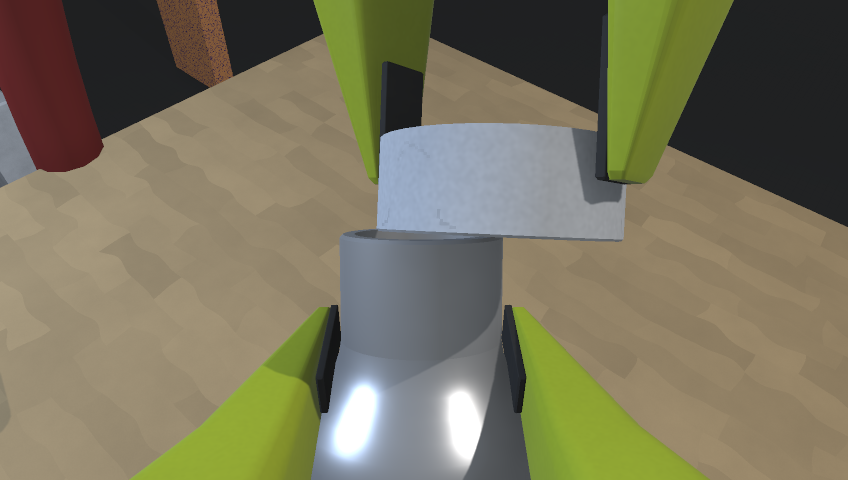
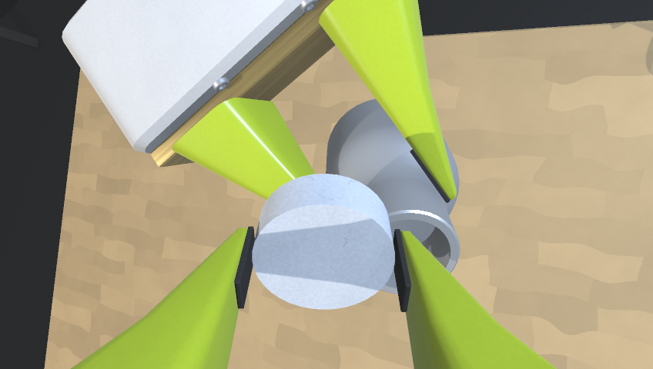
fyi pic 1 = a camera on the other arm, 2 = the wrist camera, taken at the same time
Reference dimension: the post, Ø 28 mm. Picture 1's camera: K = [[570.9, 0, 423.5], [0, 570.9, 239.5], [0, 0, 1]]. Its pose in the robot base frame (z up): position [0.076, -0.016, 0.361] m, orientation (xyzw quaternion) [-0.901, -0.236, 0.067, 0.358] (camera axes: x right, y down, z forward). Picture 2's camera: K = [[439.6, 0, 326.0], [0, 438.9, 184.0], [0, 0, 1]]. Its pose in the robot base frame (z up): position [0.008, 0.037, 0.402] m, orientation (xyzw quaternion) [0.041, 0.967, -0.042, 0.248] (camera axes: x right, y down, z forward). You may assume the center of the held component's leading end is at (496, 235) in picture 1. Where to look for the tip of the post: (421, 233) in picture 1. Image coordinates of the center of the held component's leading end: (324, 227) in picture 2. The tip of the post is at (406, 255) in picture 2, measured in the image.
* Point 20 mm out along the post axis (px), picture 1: (421, 115)
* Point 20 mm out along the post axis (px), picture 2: (418, 311)
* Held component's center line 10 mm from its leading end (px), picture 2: (323, 255)
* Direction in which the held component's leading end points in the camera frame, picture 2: [0.01, -0.56, 0.83]
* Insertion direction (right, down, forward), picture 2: [0.02, -0.49, 0.87]
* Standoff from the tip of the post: 1.5 mm
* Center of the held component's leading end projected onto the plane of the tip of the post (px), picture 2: (324, 224)
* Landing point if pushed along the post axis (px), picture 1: (496, 246)
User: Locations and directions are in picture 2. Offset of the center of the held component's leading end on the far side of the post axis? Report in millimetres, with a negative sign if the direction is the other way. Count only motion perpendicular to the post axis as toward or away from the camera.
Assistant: -12.2
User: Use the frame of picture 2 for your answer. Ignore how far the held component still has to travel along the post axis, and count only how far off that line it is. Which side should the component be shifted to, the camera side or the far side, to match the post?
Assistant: The far side, 12.2 mm.
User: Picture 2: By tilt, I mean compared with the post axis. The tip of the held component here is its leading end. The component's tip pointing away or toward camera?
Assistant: toward
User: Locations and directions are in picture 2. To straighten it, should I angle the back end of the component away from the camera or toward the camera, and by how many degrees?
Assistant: Toward the camera, 5 degrees
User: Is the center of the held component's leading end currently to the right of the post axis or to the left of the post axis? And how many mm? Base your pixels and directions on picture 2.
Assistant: 20.3 mm left
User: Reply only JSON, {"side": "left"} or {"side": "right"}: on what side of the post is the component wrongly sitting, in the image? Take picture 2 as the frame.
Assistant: {"side": "left"}
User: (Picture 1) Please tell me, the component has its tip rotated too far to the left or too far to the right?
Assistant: Too far to the left.
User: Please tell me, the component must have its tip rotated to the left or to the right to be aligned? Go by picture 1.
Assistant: To the right.
